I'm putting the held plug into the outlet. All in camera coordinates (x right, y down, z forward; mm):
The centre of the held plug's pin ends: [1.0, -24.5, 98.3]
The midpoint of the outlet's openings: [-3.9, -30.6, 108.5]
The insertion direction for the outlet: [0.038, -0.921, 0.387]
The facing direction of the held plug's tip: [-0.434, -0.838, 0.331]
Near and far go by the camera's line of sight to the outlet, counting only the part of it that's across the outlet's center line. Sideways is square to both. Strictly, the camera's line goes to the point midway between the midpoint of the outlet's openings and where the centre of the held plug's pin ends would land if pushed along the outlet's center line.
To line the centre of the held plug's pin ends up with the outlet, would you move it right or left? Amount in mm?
4.9 mm left
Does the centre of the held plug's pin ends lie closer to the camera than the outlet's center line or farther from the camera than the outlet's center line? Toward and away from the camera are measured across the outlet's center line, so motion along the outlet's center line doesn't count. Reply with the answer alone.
closer
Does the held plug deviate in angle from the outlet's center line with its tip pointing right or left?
left
